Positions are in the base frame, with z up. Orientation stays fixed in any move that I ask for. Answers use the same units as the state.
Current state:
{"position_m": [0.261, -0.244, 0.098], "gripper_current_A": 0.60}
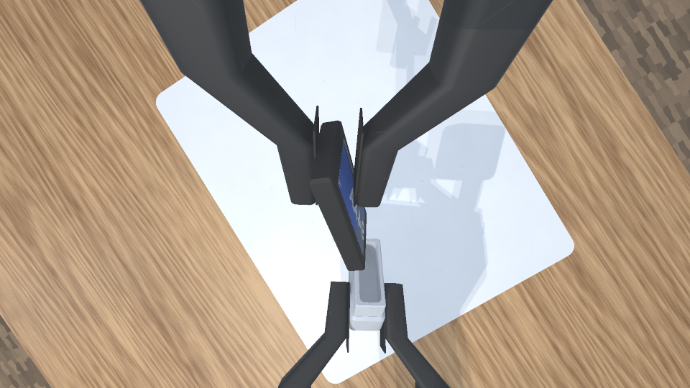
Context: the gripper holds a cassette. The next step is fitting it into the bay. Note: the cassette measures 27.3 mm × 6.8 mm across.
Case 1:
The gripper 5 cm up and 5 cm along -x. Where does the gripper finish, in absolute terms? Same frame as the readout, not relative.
[0.211, -0.244, 0.148]
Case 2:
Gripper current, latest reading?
0.60 A
